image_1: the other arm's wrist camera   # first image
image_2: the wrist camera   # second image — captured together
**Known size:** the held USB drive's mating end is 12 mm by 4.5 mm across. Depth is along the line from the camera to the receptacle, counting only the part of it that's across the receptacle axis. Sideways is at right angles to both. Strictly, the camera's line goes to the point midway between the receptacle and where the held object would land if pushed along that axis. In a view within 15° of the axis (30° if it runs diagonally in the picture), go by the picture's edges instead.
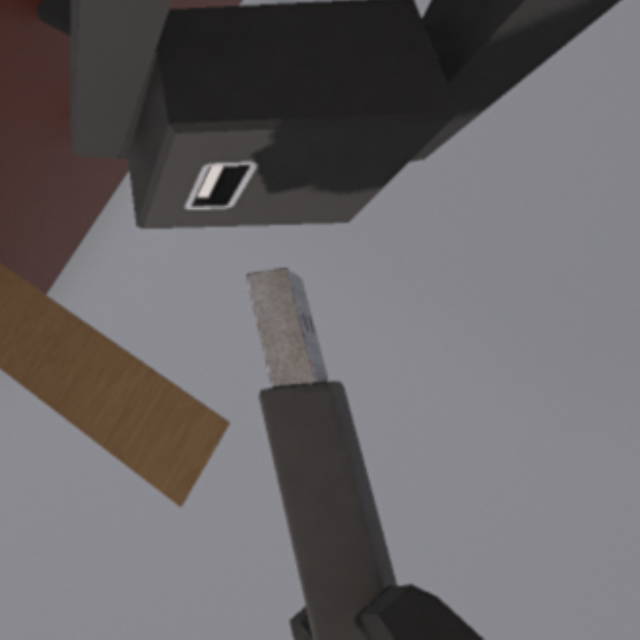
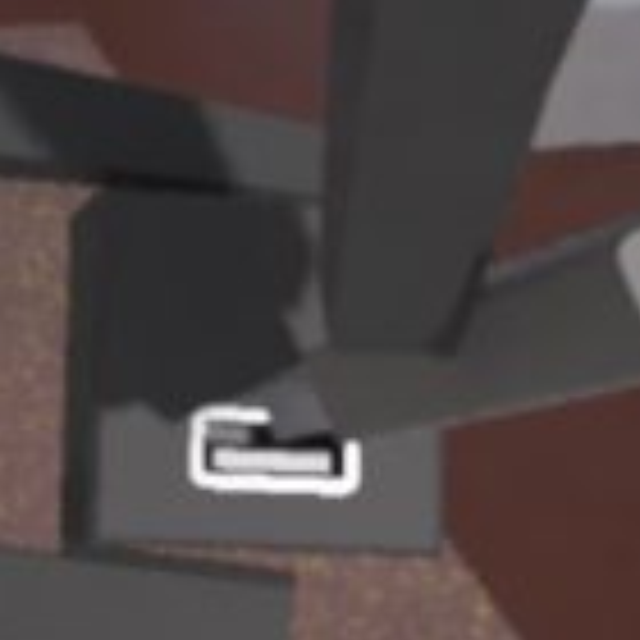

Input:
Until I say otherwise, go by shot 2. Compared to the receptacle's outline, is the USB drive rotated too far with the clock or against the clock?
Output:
against

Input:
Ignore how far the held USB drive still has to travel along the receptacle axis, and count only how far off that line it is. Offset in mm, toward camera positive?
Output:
-1.9 mm

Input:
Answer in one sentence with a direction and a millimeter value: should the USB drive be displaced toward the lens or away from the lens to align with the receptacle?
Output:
It should be displaced 1.9 mm toward the lens.

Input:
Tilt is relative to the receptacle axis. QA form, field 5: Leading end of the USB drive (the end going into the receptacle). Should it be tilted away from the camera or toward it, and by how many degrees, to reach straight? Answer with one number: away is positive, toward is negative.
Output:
9°

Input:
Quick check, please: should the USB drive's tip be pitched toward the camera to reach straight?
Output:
No

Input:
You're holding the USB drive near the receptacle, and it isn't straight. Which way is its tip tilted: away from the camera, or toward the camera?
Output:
toward

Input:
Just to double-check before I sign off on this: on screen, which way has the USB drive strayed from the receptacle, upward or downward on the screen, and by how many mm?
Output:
Upward, 4.4 mm

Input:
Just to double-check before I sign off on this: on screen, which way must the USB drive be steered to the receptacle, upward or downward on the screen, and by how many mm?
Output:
Downward, 4.4 mm

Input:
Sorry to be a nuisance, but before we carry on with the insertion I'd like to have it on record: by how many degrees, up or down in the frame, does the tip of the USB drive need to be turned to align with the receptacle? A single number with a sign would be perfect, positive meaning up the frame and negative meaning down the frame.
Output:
+3°
